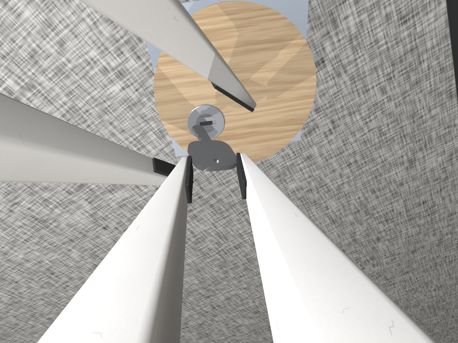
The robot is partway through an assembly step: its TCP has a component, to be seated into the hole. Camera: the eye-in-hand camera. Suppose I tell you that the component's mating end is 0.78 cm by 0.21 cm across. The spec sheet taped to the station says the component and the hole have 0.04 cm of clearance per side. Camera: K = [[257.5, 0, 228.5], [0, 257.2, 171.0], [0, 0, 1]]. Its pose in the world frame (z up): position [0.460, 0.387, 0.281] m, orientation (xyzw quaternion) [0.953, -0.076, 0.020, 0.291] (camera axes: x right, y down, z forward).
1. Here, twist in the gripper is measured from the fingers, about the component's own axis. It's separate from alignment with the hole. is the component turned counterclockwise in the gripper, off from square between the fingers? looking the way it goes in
no
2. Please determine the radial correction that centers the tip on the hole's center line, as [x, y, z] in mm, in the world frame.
[6.2, -2.2, 0.0]
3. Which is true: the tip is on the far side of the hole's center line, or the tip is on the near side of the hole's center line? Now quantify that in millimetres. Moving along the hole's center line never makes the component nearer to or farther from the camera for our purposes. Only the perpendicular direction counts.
Near side, 1 mm
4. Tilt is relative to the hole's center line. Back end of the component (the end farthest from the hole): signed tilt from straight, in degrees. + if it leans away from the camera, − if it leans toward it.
6.3°
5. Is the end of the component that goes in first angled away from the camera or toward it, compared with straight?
toward
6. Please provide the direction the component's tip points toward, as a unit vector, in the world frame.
[-0.27, 0.16, -0.95]
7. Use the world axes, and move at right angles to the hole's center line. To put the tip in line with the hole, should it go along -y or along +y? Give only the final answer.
-y
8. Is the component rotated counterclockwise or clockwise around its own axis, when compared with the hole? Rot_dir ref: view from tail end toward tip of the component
Clockwise
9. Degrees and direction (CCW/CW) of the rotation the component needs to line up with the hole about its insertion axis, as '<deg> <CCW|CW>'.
15.9 CCW
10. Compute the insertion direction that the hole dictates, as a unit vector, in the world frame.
[0.00, 0.00, -1.00]
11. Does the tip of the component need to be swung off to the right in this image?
Yes.
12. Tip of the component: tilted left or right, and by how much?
Left by 17.4°
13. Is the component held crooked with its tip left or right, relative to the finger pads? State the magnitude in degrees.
Left, 16.7 deg
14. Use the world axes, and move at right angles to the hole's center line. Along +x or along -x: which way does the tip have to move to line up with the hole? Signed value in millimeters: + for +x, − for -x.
6
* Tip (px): (196, 126)
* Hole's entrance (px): (206, 123)
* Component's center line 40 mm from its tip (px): (216, 162)
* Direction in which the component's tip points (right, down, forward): [-0.37, -0.62, 0.70]
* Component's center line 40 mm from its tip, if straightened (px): (194, 157)
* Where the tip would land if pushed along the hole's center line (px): (196, 121)
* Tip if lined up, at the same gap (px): (206, 128)
